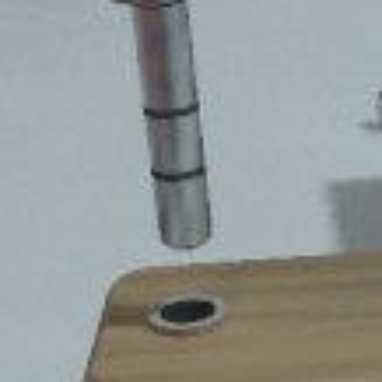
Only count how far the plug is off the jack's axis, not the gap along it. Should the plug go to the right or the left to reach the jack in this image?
The left
